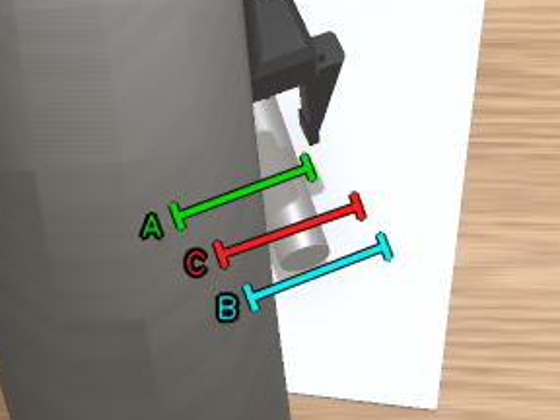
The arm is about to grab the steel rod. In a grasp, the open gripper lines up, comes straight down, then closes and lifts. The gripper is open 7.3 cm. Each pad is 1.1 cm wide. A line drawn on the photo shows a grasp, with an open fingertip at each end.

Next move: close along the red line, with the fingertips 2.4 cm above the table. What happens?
It slips out as the fingers close.
